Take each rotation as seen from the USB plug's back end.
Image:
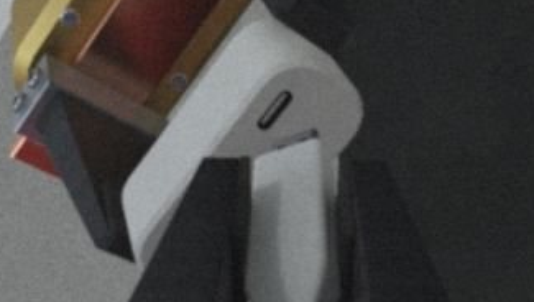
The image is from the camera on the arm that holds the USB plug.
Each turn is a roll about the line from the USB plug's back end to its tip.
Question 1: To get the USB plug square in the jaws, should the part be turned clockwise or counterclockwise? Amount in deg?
22.0° clockwise
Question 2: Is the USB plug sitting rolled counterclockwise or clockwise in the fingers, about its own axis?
counterclockwise
